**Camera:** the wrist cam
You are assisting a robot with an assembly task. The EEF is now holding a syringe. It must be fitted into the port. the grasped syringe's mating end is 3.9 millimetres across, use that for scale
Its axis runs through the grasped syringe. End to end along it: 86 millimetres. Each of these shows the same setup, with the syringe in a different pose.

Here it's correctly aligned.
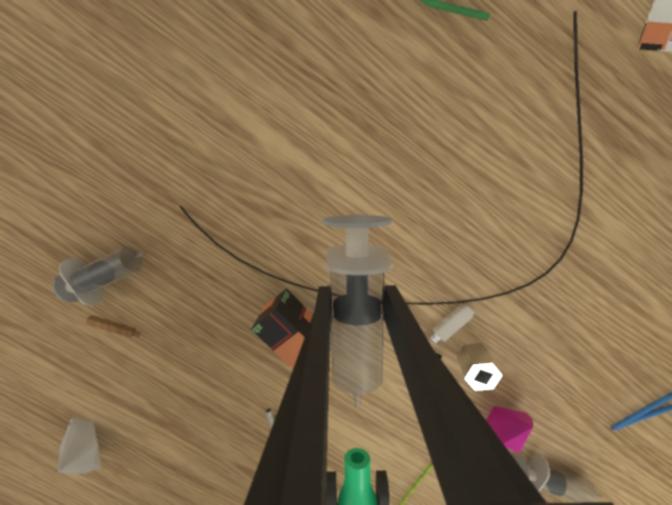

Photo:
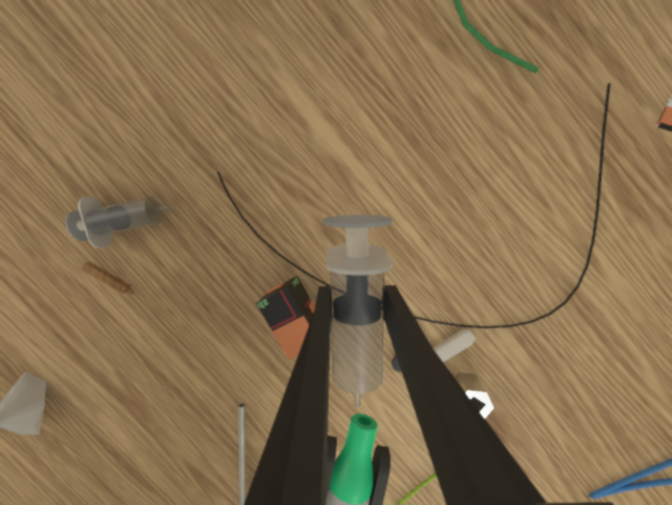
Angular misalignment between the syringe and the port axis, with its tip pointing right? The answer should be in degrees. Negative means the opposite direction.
11

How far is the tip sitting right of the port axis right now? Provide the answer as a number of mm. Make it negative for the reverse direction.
-4.9
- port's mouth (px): [364, 421]

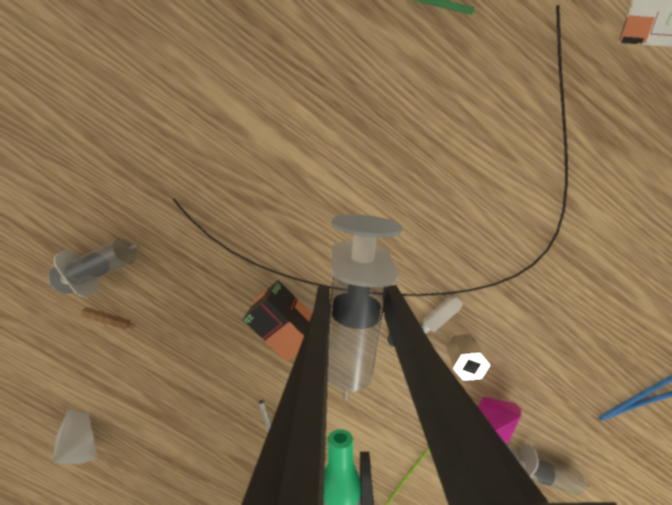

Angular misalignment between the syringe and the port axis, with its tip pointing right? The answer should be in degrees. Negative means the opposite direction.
-6

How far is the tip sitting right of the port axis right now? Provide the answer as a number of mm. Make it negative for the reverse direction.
2.7
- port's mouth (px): [340, 437]

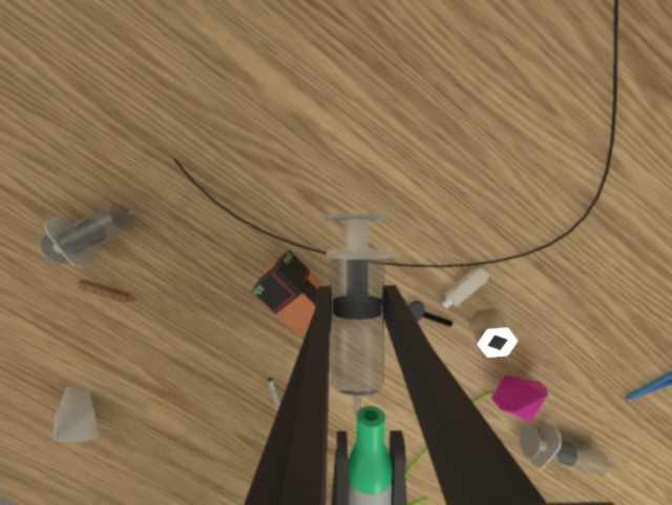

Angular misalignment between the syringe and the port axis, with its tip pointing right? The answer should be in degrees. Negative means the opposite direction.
1

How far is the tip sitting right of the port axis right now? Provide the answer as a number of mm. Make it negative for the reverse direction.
-5.8
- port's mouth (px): [370, 415]

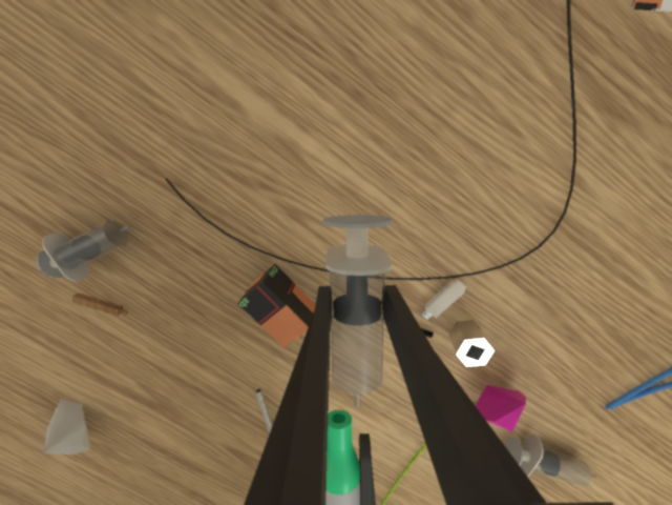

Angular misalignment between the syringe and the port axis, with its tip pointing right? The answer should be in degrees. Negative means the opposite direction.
0

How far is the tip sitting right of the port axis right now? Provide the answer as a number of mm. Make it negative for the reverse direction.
8.7
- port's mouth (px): [338, 418]

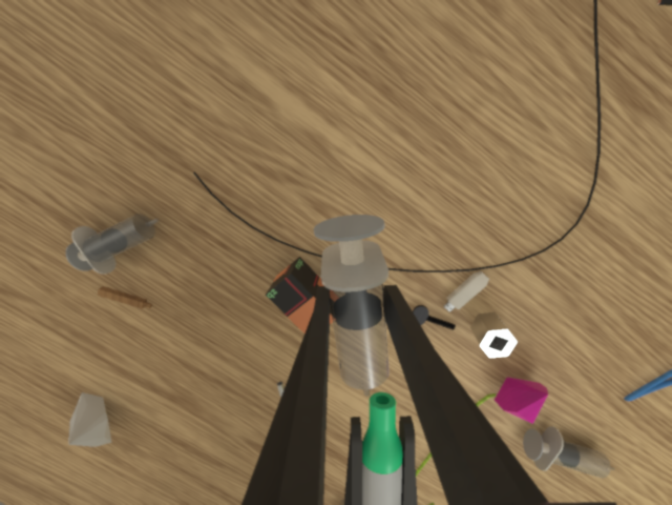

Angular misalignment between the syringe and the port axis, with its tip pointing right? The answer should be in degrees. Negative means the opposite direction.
5

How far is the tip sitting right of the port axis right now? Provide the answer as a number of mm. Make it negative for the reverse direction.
-7.4
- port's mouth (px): [382, 399]

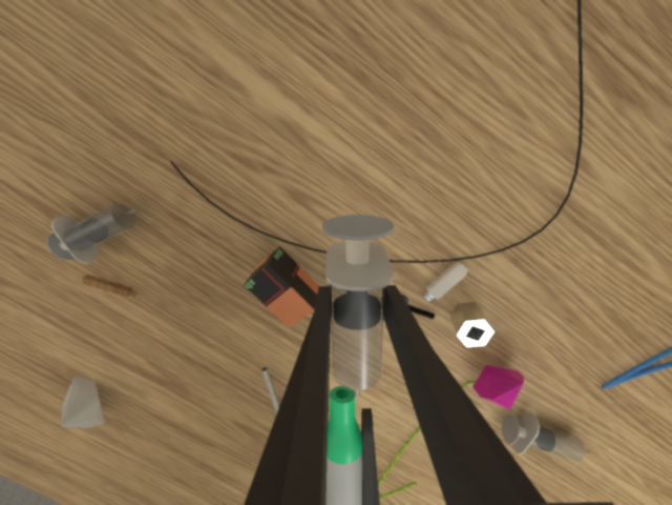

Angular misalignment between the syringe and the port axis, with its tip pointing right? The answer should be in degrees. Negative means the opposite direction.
0

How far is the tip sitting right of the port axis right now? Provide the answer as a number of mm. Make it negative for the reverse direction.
7.0
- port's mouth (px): [342, 393]

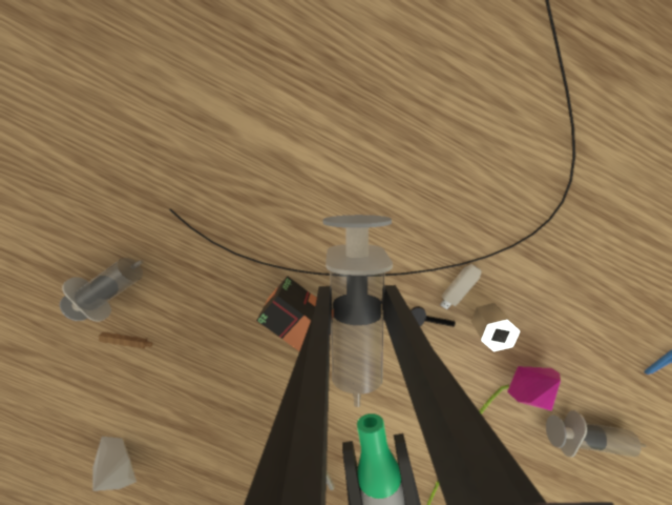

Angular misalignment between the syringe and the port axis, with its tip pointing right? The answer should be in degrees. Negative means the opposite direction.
-9

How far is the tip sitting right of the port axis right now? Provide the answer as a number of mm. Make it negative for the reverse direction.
-4.5
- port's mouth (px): [370, 422]
